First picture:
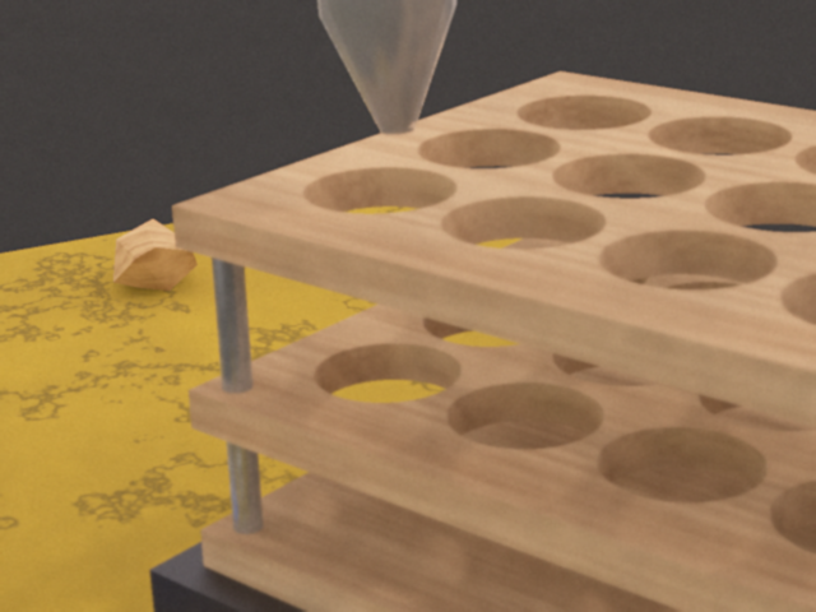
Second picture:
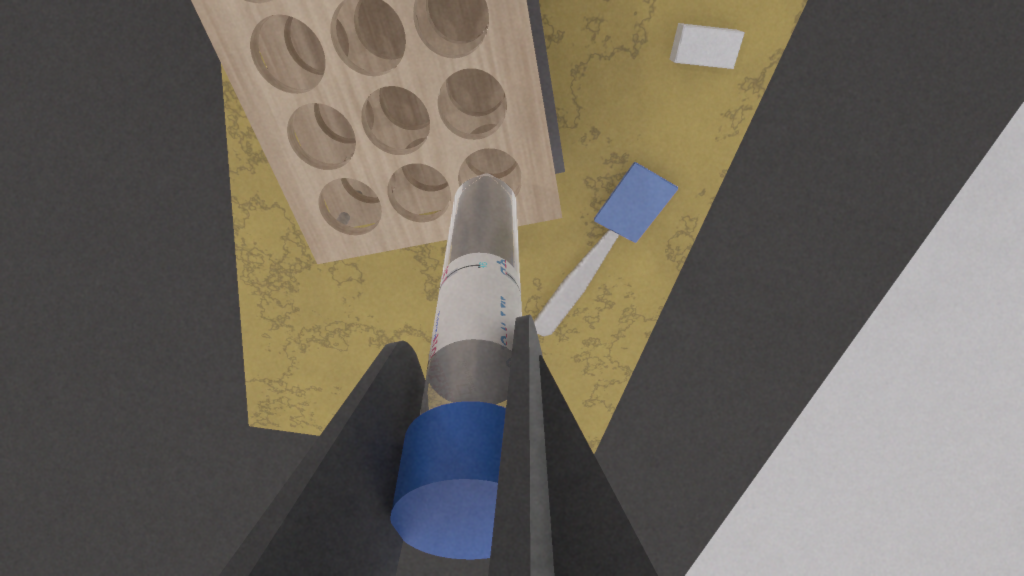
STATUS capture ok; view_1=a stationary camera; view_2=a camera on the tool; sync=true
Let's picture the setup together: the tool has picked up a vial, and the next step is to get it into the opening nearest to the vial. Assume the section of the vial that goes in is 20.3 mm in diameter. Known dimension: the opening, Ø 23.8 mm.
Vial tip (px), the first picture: (397, 130)
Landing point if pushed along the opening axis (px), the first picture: (400, 193)
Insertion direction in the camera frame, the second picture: [-0.01, -0.55, 0.84]
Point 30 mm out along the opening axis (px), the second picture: (487, 214)
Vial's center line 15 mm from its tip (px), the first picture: (389, 31)

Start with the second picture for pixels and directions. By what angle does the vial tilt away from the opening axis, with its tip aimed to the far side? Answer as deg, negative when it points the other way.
-4

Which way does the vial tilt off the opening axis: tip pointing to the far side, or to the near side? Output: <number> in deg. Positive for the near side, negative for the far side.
4
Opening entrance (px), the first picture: (380, 189)

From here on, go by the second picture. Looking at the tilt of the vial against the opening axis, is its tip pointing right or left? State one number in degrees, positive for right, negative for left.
-1

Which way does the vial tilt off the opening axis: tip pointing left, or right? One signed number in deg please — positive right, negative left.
-1

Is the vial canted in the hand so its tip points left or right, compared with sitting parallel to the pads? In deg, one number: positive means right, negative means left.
1

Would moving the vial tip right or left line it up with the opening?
Right

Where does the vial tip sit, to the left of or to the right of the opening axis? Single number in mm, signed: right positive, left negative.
-1.3

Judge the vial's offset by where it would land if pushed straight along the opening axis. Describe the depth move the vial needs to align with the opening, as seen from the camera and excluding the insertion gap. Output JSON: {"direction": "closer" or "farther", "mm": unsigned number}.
{"direction": "farther", "mm": 3.6}
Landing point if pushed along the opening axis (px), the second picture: (487, 170)
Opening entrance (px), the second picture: (490, 179)
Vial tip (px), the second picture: (486, 180)

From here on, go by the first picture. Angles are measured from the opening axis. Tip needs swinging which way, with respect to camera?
Away from the camera.

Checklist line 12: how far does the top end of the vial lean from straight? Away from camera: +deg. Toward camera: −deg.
3°
